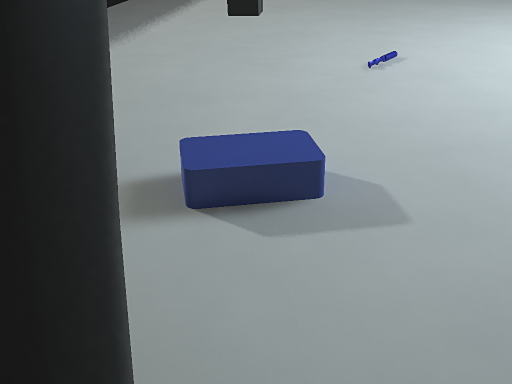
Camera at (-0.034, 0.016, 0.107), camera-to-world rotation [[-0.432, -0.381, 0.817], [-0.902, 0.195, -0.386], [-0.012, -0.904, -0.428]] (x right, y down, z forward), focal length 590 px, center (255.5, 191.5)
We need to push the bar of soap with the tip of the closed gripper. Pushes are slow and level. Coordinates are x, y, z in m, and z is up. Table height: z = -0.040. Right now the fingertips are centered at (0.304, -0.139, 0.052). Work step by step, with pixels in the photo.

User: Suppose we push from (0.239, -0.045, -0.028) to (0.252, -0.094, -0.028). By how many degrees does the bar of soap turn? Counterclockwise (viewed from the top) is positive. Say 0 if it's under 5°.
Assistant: Center of mass: (250, 166)
Path: (135, 204) to (215, 178)
The line of the push goes through the center of mass.
That leaves almost no lever to turn it.
Answer: 0
